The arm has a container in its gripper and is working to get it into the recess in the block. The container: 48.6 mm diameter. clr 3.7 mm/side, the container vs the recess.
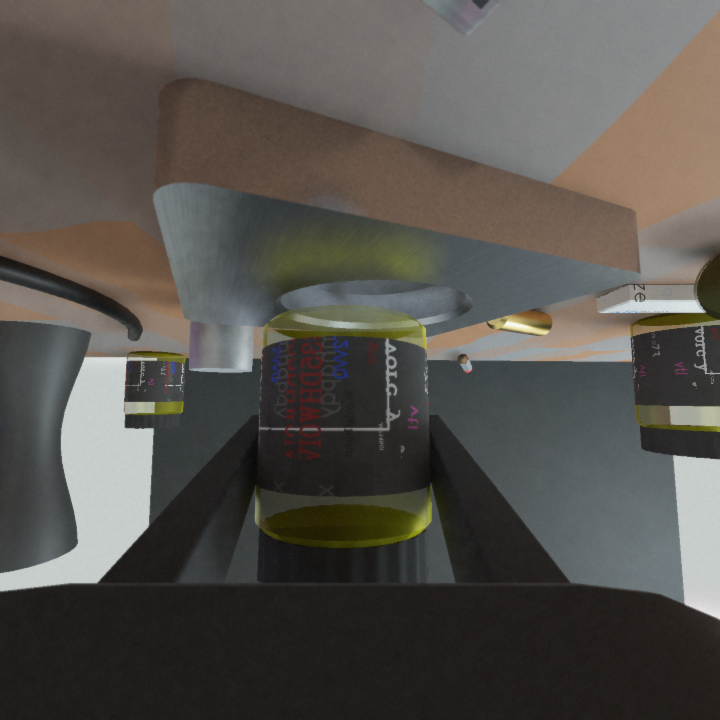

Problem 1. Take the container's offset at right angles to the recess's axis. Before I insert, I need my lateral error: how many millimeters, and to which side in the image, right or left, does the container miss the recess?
8.3 mm, left
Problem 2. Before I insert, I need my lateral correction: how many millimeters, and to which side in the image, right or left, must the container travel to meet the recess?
8.3 mm, right
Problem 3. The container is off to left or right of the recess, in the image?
Left
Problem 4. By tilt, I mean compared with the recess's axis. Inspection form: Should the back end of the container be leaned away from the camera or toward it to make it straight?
The back end should be leaned 4.2° away from the camera.
